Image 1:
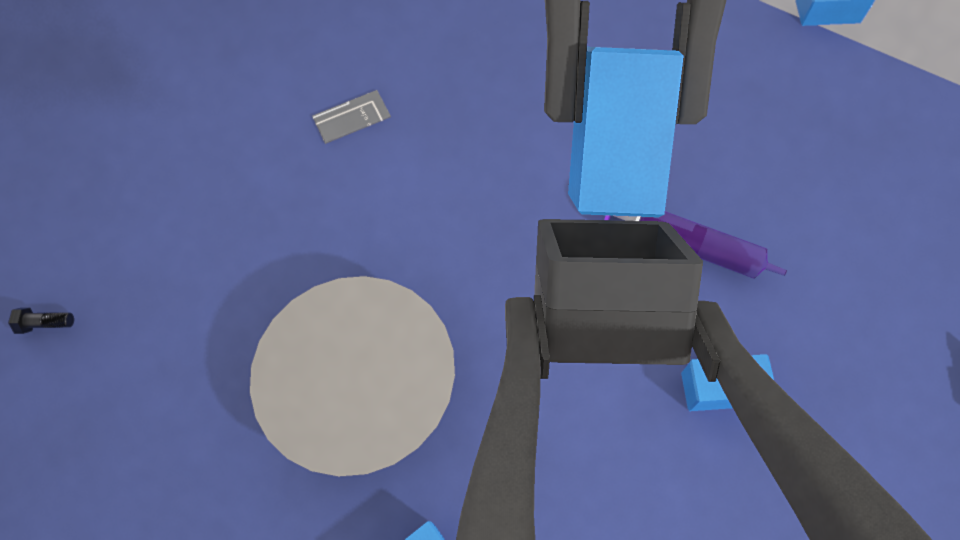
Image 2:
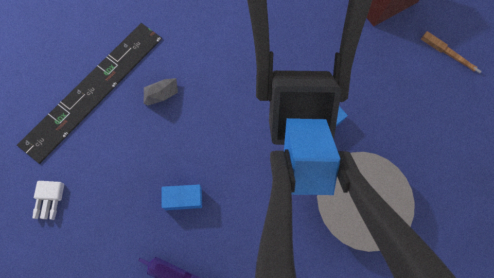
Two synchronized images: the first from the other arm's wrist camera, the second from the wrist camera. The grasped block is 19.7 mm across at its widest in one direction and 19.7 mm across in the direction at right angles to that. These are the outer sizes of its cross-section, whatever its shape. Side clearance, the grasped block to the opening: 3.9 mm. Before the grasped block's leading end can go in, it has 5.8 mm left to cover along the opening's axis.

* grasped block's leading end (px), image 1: (613, 207)
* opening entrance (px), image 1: (614, 239)
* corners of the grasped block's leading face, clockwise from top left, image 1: (571, 198), (642, 201), (658, 217), (581, 214)
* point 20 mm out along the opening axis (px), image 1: (621, 154)
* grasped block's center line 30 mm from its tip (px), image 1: (625, 79)
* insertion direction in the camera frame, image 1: [-0.02, 0.94, 0.34]
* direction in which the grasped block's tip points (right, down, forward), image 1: [-0.04, 0.95, 0.30]
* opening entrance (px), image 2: (305, 116)
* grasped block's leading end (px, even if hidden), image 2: (304, 134)
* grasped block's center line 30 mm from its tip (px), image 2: (312, 169)
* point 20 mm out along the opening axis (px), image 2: (311, 135)
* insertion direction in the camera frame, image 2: [-0.01, -0.49, 0.87]
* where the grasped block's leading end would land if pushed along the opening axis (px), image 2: (302, 129)
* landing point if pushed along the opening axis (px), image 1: (611, 230)
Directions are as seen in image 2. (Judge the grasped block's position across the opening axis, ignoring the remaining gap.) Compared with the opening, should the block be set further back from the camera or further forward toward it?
Further forward
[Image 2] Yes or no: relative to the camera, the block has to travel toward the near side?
Yes
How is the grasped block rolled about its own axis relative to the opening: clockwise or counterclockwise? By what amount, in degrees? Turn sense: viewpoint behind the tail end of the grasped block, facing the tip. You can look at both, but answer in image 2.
0.0°
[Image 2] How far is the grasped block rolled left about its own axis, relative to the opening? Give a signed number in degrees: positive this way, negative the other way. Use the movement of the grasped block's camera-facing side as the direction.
0.0
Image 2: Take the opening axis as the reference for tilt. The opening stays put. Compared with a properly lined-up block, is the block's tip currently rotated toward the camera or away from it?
The tip is rotated 1.6° toward the camera.
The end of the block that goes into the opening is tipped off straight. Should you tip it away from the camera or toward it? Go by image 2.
away
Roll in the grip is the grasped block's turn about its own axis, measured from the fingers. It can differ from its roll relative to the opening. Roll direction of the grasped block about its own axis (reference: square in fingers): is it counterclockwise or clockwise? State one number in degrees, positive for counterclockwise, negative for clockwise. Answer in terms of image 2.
0.0
